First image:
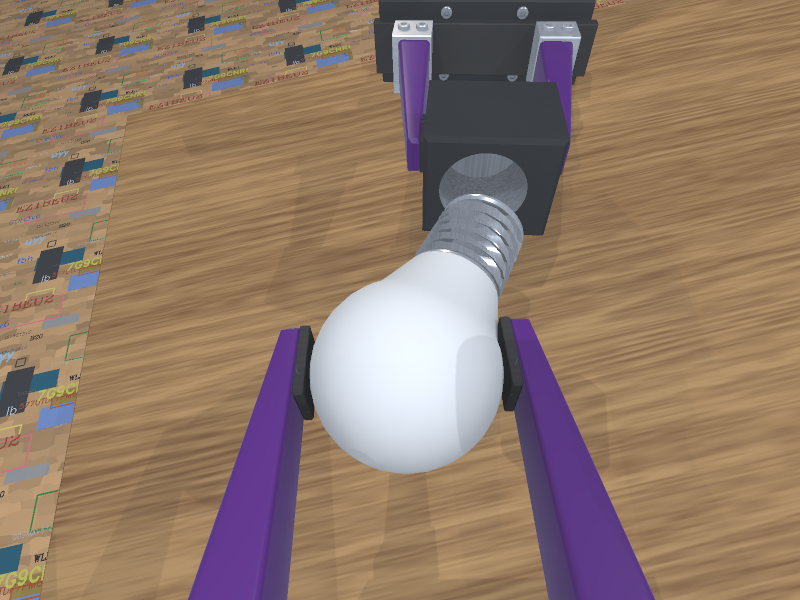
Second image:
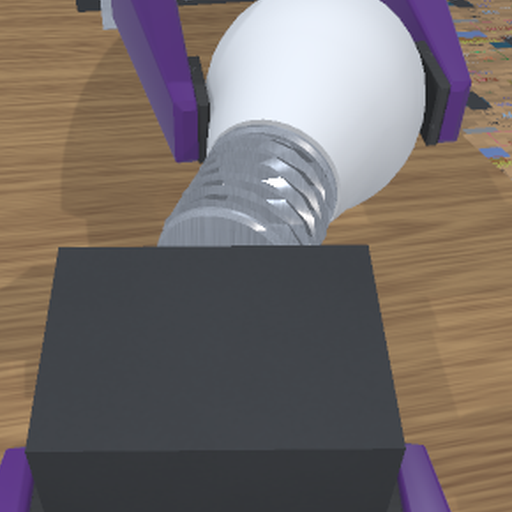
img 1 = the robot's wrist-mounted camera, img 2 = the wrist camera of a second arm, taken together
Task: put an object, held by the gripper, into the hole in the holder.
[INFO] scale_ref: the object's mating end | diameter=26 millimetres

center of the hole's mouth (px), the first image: (482, 191)
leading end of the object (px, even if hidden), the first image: (482, 227)
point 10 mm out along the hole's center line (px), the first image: (483, 212)
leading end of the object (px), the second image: (225, 274)
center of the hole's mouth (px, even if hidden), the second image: (226, 331)
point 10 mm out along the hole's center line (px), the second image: (225, 286)
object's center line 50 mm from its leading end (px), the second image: (307, 114)
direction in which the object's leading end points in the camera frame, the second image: [-0.34, 0.74, -0.59]
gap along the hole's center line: 14.8 mm
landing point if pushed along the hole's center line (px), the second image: (226, 340)
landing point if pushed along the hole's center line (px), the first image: (481, 196)

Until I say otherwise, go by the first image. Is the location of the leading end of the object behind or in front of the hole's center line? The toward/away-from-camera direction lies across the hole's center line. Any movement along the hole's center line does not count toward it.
behind

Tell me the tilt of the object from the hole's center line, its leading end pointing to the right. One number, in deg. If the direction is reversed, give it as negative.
20

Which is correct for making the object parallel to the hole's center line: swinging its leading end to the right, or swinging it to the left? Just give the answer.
left

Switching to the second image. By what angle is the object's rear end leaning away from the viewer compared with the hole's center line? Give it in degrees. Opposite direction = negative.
1

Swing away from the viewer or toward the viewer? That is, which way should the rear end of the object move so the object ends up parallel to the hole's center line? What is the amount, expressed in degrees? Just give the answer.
toward, 1 deg
